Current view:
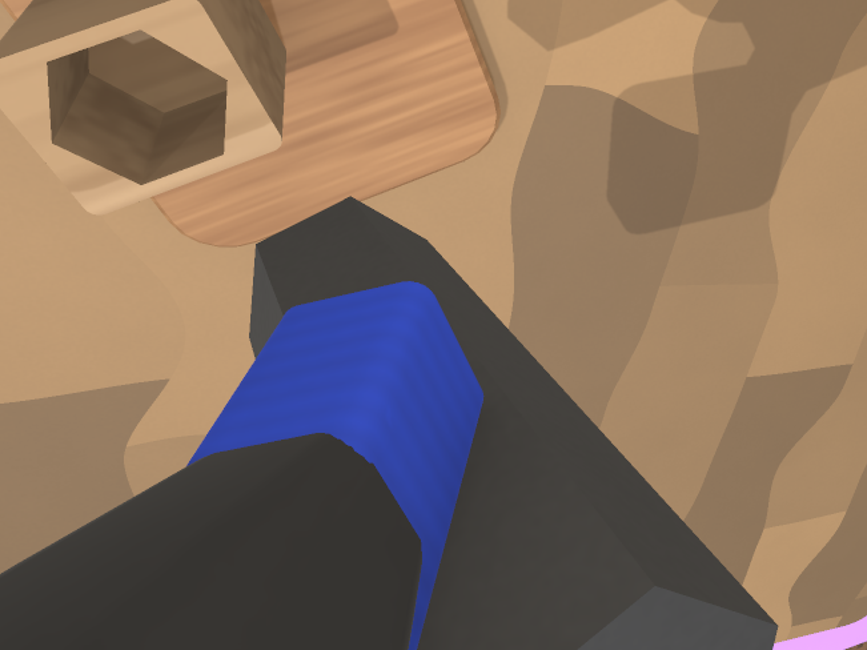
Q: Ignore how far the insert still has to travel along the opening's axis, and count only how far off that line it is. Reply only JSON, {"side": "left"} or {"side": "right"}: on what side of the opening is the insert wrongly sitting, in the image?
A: {"side": "right"}

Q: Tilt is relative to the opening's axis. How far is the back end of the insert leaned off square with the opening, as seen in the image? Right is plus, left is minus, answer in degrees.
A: 8°

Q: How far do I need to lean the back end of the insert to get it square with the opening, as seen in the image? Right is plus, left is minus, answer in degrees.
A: -8°

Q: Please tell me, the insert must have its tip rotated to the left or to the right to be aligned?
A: To the right.

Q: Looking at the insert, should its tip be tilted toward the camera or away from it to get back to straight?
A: toward

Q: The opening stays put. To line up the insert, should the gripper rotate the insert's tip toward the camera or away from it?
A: Rotate the tip 16° toward the camera.

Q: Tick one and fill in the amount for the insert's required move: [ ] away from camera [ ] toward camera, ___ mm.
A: Toward camera, 2.4 mm
